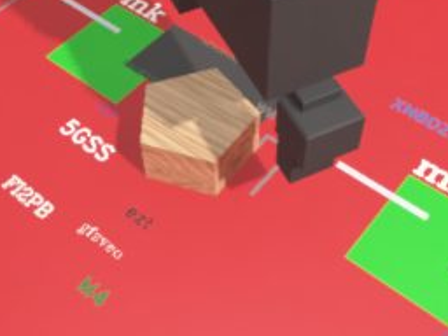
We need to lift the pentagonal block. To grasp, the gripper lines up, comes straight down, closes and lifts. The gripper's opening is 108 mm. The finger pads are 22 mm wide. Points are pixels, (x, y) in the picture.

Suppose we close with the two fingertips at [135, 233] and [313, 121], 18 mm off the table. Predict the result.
A finger catches its edge, and pushes it aside.
